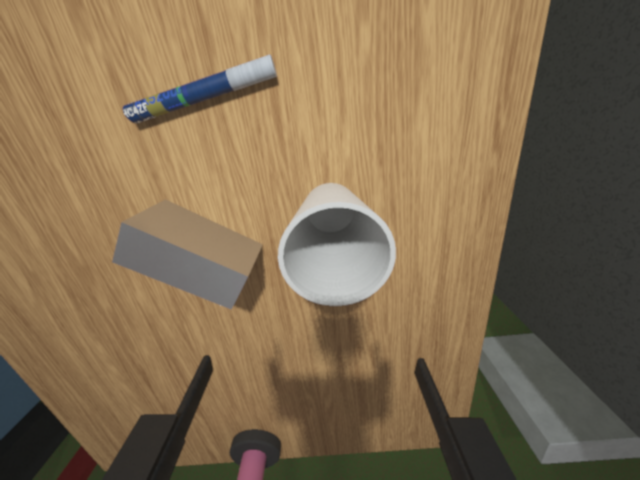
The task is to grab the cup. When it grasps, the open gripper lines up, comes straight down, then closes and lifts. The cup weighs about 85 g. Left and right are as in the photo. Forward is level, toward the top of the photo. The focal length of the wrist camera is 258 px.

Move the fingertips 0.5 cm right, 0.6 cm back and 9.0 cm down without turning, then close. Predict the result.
A finger catches its edge, and pushes it aside.

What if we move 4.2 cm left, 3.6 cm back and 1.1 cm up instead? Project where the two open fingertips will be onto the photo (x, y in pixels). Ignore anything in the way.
(139, 428) and (334, 430)

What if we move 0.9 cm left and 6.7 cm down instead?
(234, 286) and (373, 288)

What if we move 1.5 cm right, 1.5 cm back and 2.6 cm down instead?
(255, 344) and (420, 346)

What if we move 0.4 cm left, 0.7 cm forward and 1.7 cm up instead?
(186, 383) and (420, 385)

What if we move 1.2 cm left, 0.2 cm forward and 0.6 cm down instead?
(193, 349) and (389, 352)

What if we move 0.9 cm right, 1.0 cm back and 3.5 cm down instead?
(249, 327) and (408, 329)

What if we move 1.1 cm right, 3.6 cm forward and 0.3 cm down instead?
(226, 301) and (447, 305)

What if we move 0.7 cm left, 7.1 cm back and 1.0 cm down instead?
(227, 425) and (383, 426)
